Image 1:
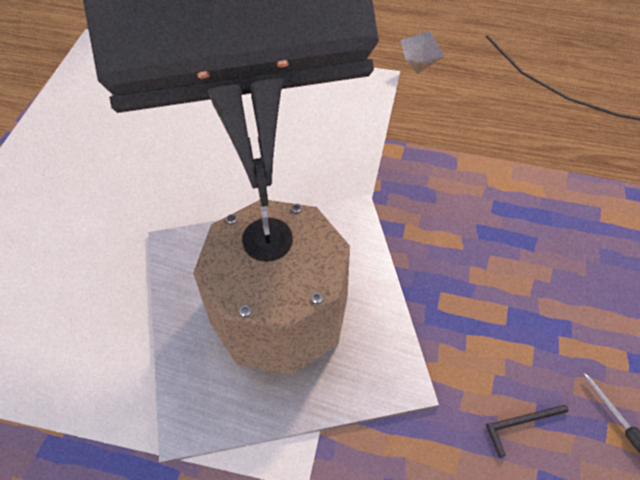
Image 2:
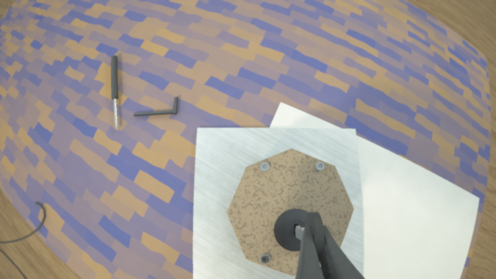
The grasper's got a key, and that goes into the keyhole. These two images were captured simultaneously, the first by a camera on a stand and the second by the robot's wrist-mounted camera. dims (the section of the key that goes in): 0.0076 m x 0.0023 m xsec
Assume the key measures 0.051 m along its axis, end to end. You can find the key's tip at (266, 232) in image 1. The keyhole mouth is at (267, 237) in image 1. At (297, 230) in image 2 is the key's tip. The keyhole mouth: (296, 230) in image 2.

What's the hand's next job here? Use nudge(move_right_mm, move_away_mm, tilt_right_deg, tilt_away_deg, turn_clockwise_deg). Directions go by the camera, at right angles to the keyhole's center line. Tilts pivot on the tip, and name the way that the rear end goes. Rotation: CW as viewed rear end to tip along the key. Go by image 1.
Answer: nudge(-0.1, -0.1, -1, 0, 0)
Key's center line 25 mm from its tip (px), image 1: (263, 202)
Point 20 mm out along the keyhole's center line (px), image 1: (263, 214)
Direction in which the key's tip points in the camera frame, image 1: [-0.01, 0.58, 0.81]
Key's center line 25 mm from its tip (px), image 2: (306, 234)
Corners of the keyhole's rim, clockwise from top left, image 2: (293, 223), (298, 223), (298, 236), (294, 236)
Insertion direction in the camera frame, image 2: [0.00, 0.29, 0.96]
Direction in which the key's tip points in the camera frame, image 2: [0.02, 0.29, 0.96]
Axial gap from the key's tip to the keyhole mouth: 0.41 cm
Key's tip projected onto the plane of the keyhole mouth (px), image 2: (295, 230)
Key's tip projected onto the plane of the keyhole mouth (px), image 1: (267, 237)
